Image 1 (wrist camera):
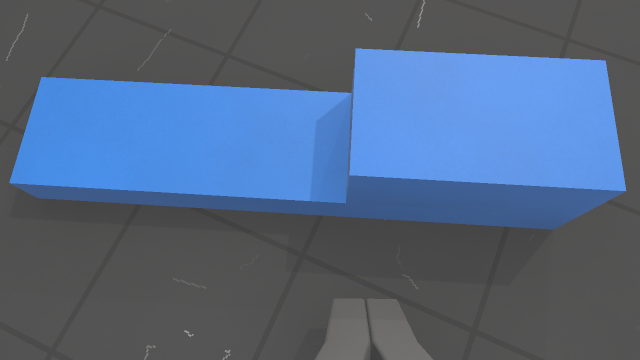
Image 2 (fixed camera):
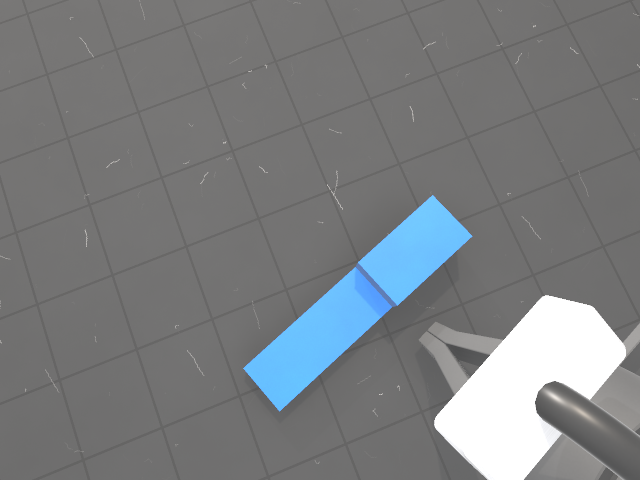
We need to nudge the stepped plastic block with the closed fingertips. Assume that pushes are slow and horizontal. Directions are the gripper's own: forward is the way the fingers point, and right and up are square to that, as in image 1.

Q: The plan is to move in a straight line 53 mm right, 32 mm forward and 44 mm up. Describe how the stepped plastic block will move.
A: It slides, and turns counterclockwise by about 20° (seen from above).

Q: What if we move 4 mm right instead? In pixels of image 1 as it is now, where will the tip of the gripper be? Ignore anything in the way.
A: (380, 331)
